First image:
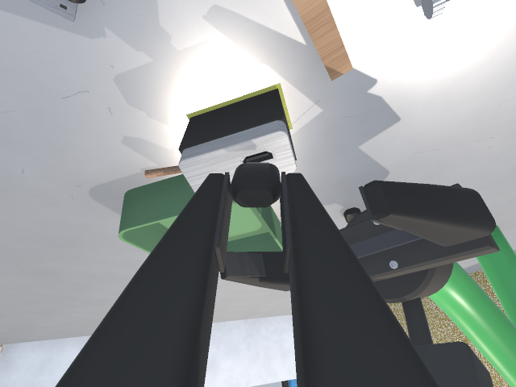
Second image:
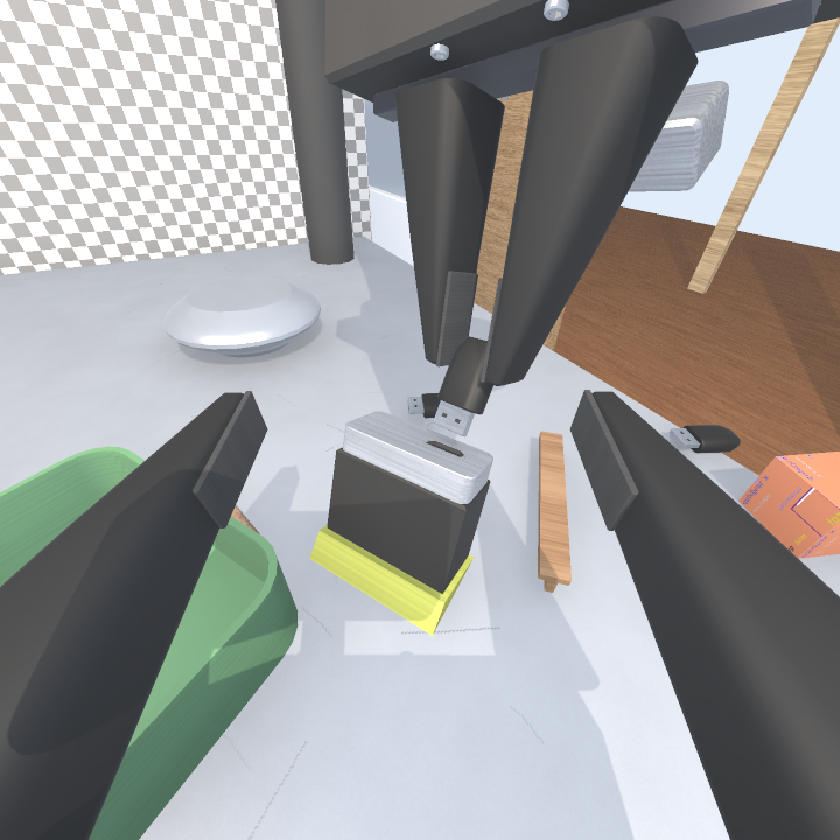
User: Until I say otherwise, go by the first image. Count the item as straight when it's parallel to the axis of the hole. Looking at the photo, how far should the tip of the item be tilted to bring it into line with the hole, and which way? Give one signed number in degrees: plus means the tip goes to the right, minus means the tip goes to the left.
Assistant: -3°
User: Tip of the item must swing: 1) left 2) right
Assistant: 1
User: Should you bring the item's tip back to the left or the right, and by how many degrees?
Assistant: The left, 3°
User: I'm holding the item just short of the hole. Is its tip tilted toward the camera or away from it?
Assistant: Away from the camera.
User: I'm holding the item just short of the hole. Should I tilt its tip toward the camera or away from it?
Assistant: Toward the camera.
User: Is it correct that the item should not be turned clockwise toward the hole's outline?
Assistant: Yes
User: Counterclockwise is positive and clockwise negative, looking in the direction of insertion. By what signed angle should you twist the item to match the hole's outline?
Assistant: +17°
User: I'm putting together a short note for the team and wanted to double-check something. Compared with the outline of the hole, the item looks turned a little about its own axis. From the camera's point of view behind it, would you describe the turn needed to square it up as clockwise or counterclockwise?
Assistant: Counterclockwise
